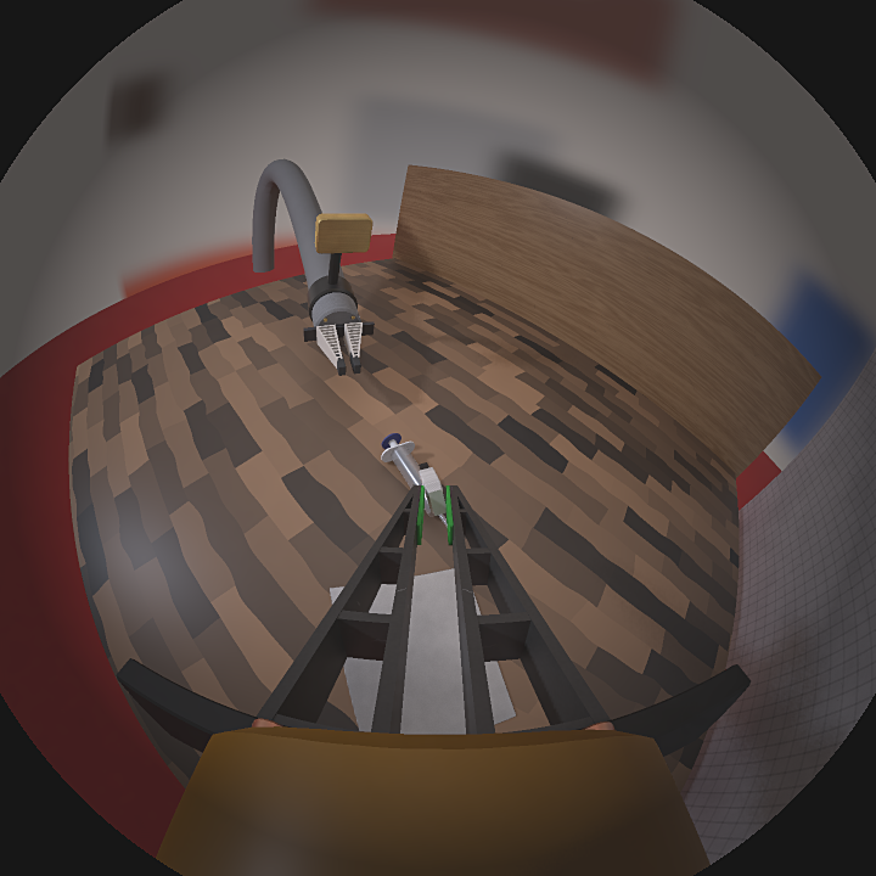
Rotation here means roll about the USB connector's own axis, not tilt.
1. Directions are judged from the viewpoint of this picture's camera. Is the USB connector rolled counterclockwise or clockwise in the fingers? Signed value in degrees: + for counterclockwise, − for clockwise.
+14

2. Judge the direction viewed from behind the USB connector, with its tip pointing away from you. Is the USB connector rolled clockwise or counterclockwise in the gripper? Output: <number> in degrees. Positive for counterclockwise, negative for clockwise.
+14

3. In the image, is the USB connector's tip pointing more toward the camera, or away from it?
Away
